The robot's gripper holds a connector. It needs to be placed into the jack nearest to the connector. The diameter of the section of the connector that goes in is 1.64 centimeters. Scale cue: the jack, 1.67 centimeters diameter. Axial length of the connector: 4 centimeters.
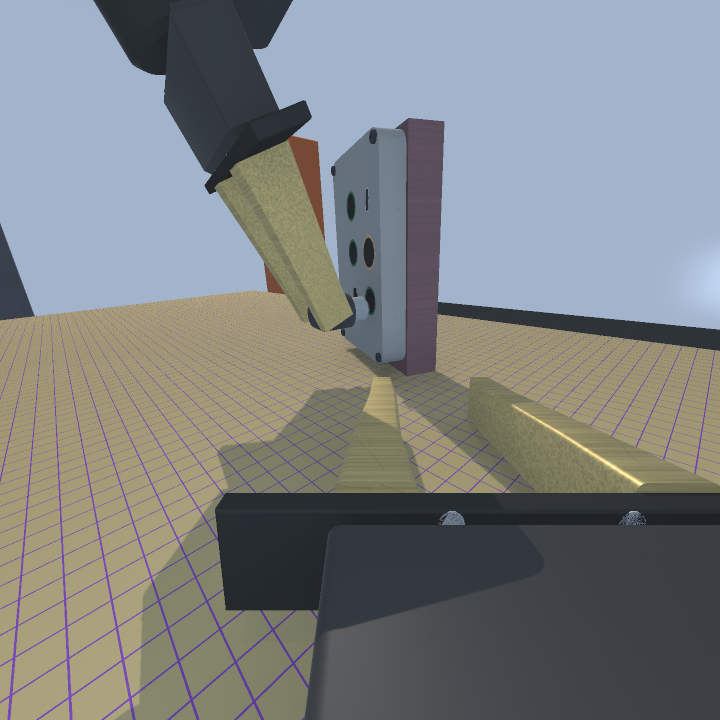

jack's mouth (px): (370, 300)
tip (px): (364, 307)
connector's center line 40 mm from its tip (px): (312, 315)
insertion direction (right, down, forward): [0.94, -0.15, 0.31]
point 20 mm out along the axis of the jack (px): (342, 303)
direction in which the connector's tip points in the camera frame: [0.85, -0.21, 0.48]
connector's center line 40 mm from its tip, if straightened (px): (308, 313)
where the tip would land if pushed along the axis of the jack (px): (368, 307)
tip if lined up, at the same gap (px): (366, 301)
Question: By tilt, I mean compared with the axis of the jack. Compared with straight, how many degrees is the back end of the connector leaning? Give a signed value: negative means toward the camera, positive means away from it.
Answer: -10.9°
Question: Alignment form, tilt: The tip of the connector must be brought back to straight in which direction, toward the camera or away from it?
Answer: The tip must be brought back 10.9° toward the camera.
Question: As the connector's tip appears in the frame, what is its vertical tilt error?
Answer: Tip tilted up
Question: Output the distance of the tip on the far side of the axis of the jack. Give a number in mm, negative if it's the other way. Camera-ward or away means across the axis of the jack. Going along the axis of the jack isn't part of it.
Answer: 4.6
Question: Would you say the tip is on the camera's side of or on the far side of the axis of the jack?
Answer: far side
